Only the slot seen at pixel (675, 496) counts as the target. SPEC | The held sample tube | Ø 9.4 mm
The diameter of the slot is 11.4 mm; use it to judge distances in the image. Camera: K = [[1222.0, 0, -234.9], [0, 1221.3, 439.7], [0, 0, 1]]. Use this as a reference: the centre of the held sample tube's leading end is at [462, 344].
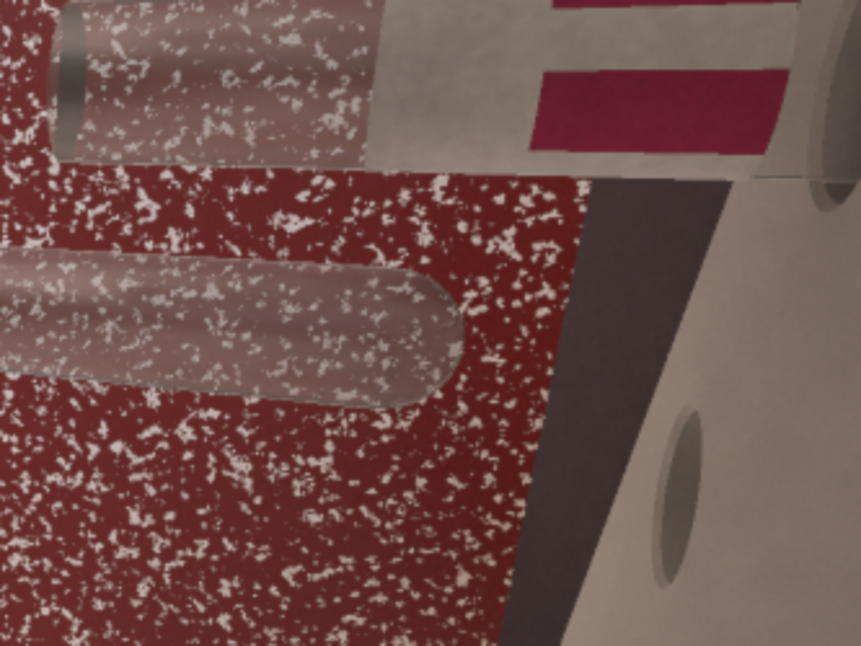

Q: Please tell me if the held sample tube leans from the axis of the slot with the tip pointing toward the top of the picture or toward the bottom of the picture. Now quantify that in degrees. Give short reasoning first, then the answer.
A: Tip at [462, 344]
20 mm back along its center line: [143, 320]
If it were straight, that would be at [142, 319]
The difference has a component of 0.8 px toward the bottom of the picture
At about 14.1 px/mm, that's 0.8 / 14.1 = 0.1 mm
Its back end leans asin(0.1 / 20) = 0° that way
=> 0°

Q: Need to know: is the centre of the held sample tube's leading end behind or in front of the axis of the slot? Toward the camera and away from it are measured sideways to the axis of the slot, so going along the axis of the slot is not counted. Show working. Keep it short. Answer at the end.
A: Tip at [462, 344], slot at [675, 496]
Gap along the axis ≈ 13.6 mm
Pushed straight in, it lands at [723, 365]
Its miss has a component of 27.0 px toward the viewer
Scale that way ≈ 3.75 px/mm
Offset = 27.0 / 3.75 = 7.2 mm
=> in front

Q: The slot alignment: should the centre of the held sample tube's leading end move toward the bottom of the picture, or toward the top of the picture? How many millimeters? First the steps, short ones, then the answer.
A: Tip at [462, 344], slot at [675, 496]
Gap along the axis ≈ 13.6 mm
Pushed straight in, it lands at [723, 365]
Its miss has a component of 135.1 px toward the top of the picture
Scale that way ≈ 16.18 px/mm
Offset = 135.1 / 16.18 = 8.3 mm
=> down, 8.3 mm

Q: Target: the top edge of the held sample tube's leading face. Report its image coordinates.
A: [464, 330]

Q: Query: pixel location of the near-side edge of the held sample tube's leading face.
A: [463, 344]

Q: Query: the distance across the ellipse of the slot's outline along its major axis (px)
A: 174 px

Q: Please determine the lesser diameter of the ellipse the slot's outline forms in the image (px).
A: 39 px

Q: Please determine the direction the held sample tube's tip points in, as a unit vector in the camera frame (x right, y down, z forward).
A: [0.89, 0.12, -0.45]

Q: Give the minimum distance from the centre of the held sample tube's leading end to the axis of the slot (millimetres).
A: 11.0 mm
